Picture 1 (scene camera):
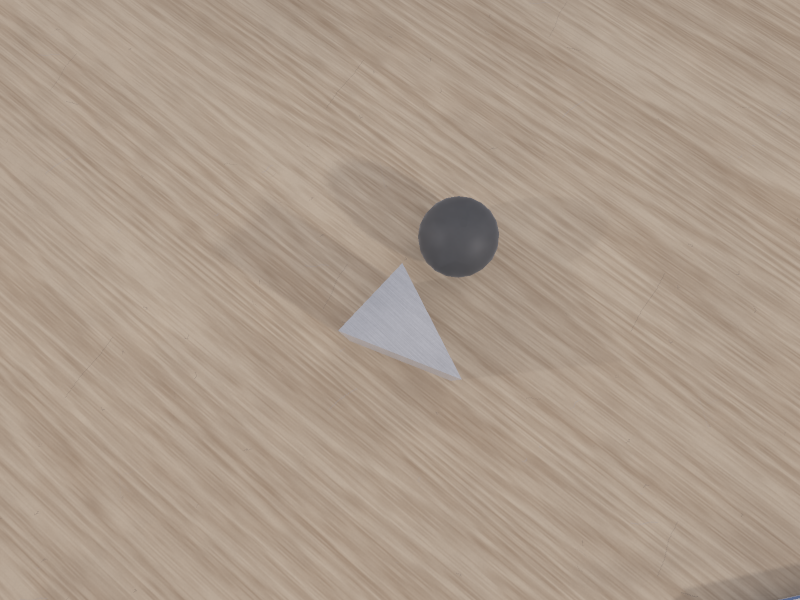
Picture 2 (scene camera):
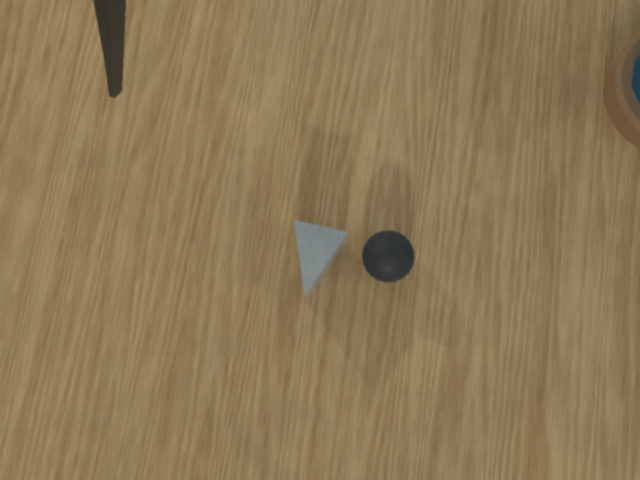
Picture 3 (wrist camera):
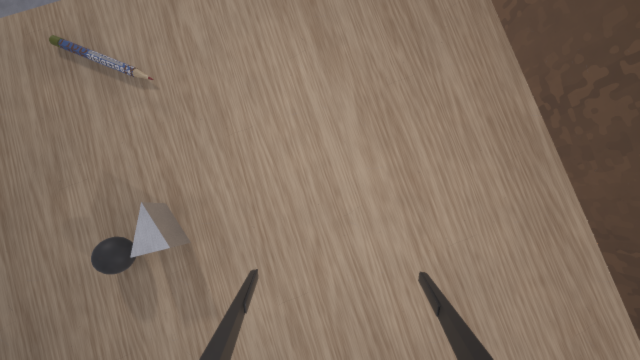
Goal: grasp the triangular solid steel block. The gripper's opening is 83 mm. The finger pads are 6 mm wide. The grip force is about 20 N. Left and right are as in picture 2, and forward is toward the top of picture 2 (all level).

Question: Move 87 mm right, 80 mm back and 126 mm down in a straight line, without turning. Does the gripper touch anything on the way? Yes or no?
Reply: Yes
